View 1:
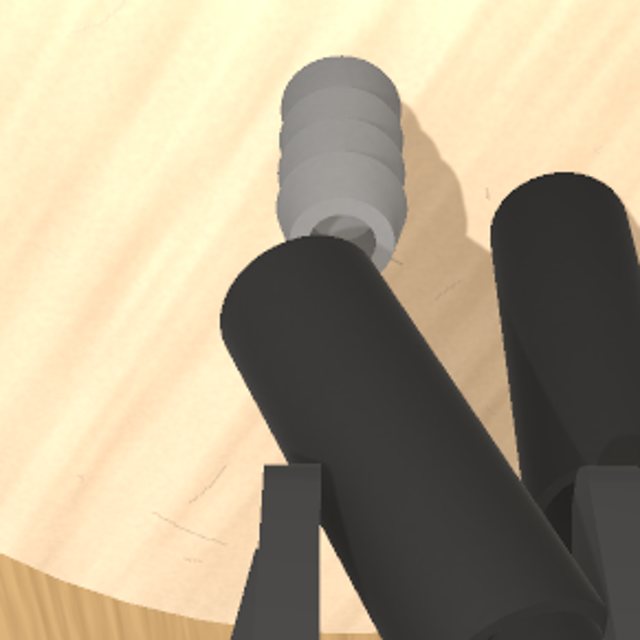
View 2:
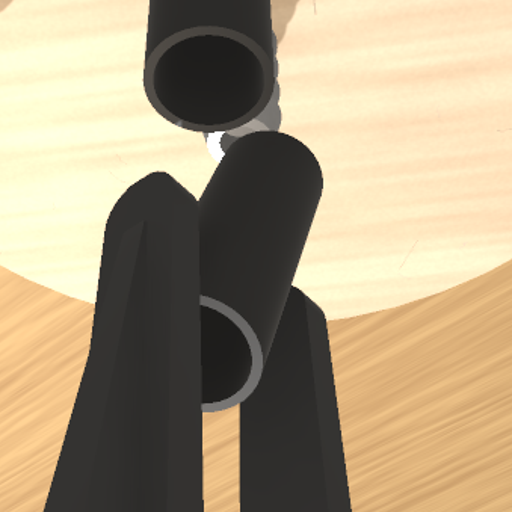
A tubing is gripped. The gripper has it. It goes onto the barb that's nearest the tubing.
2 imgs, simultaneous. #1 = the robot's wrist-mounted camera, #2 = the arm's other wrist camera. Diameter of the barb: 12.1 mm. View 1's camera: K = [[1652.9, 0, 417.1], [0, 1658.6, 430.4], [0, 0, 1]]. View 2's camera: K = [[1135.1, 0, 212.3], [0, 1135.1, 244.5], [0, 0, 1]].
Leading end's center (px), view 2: (270, 179)
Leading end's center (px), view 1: (299, 305)
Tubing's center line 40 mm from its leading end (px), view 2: (204, 329)
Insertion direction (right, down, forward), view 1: [-0.04, -0.65, 0.76]
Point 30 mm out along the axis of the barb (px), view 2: (243, 299)

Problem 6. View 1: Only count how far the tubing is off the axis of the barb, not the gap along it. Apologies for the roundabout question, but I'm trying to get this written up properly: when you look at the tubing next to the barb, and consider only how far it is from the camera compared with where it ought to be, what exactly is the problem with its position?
It's too far from the camera

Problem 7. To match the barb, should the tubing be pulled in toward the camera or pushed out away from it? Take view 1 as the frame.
Pulled in
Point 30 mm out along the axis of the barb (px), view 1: (344, 467)
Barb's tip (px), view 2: (240, 142)
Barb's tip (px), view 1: (342, 243)
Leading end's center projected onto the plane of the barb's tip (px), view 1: (300, 264)
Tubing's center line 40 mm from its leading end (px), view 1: (494, 627)
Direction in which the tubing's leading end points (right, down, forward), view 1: [-0.39, -0.62, 0.68]

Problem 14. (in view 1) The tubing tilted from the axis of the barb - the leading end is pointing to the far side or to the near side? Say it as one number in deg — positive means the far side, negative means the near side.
-0.8

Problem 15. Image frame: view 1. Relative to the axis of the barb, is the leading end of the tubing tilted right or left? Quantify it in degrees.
Left, 20.9°

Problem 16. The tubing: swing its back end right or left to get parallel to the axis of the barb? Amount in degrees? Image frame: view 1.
Left, 20.9°
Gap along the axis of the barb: 6 mm
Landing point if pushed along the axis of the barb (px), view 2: (269, 150)

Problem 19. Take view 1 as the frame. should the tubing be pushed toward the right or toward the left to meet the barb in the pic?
toward the right

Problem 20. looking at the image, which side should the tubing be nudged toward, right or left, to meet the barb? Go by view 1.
right

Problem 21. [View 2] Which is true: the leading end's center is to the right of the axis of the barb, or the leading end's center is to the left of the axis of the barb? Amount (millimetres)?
Right, 4 mm
